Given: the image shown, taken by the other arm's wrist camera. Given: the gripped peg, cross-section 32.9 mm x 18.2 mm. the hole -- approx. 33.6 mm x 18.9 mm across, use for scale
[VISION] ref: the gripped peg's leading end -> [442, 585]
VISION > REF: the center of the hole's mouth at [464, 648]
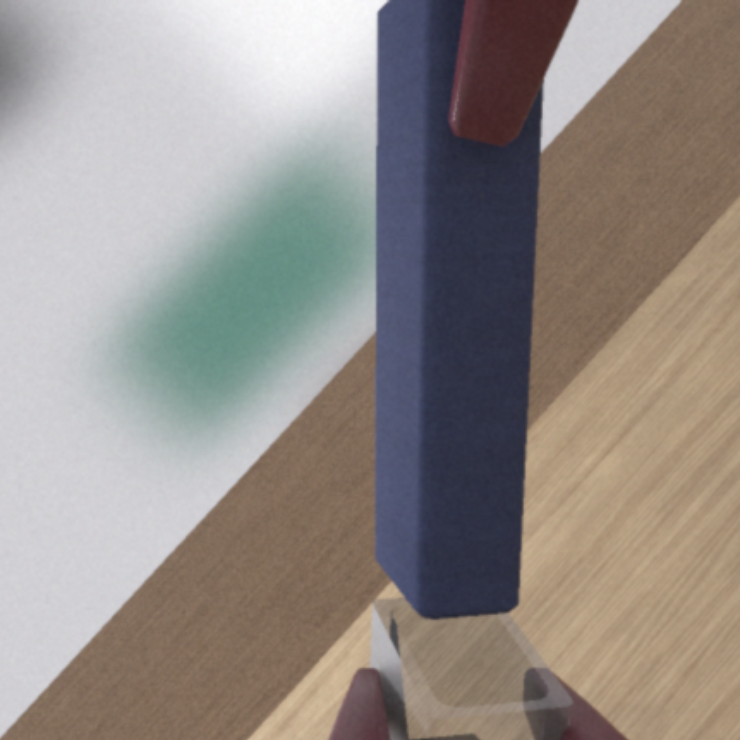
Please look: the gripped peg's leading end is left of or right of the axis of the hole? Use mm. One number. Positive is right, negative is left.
-4.8
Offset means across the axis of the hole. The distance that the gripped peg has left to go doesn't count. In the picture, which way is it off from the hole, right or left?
left
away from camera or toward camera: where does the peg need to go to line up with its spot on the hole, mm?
toward camera, 12.3 mm
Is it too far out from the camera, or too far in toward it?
Too far out from the camera, 12.3 mm.
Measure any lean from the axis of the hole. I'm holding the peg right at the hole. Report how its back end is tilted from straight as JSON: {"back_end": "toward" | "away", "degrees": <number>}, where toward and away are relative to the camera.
{"back_end": "away", "degrees": 7}
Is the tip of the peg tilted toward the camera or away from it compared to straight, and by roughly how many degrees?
Toward the camera, 7°
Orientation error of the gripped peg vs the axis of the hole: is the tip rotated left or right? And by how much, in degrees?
Right, 3°
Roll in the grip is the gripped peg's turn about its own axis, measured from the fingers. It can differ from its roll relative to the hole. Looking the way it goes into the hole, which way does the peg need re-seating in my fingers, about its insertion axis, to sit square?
Clockwise
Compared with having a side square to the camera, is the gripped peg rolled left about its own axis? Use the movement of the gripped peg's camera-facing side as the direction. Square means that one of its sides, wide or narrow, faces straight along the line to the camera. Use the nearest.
No
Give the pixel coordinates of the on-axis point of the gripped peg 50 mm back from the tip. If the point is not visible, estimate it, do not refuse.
[448, 303]
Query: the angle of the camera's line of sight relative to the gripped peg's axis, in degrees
70°
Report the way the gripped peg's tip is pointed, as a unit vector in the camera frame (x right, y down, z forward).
[0.02, 0.96, 0.29]
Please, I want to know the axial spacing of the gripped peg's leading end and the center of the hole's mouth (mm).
5.2 mm
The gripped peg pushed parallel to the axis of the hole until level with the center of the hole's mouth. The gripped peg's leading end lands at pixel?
[440, 610]
